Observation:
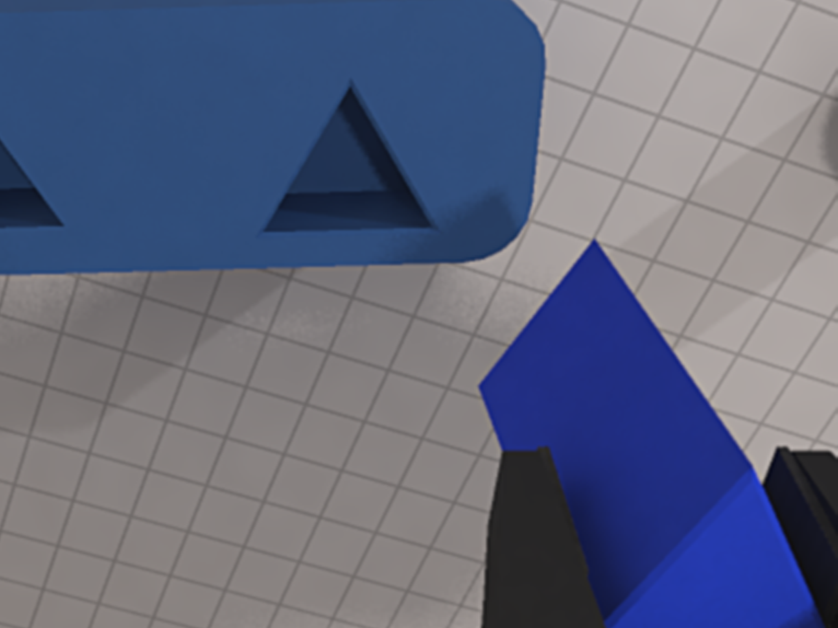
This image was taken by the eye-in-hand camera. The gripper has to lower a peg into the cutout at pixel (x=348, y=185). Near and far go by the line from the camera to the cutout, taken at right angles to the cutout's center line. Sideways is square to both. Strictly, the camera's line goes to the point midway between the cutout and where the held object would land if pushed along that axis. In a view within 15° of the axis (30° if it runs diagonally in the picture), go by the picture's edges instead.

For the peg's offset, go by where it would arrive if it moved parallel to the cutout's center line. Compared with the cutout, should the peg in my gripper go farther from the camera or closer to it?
It should go closer to the camera.
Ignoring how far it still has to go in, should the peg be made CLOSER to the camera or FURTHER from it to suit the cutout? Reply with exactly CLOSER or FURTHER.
CLOSER
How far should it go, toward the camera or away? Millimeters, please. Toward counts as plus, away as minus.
+24.5 mm
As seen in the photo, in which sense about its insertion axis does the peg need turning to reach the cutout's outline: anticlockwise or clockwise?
anticlockwise
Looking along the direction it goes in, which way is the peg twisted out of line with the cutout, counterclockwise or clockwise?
It's twisted 1.8° clockwise out of line.
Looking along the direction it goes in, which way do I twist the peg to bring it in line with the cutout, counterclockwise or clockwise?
Twist it 1.8° counterclockwise.
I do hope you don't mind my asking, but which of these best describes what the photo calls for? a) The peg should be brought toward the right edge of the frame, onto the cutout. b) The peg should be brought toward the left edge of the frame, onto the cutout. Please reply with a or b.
b
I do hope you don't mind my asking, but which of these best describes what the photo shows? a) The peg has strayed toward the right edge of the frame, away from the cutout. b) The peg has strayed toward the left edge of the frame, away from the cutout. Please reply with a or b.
a
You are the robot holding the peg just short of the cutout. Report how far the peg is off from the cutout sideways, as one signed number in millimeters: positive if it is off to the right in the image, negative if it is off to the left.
+23.5 mm
